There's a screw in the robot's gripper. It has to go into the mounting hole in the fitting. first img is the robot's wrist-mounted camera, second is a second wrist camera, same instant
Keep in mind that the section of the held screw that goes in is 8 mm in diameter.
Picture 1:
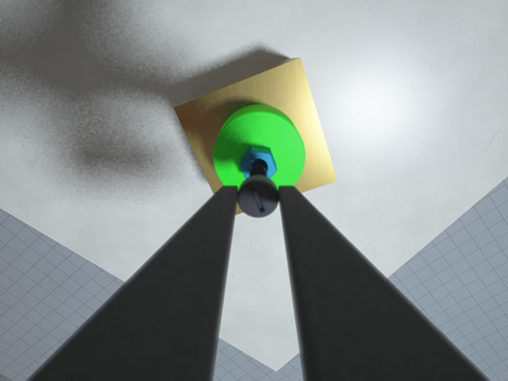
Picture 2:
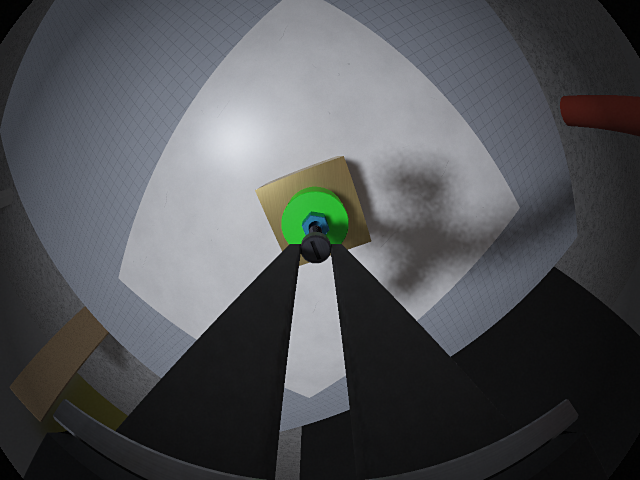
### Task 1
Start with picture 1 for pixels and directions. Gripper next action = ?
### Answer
It's lined up and straight, so push it straight in.
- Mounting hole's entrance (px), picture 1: (258, 167)
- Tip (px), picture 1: (258, 173)
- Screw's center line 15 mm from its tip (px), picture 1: (258, 185)
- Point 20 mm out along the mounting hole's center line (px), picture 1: (258, 183)
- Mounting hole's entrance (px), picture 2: (315, 228)
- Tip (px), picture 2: (315, 231)
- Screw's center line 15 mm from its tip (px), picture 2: (315, 240)
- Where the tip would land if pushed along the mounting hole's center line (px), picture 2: (315, 227)
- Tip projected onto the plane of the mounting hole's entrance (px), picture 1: (258, 168)
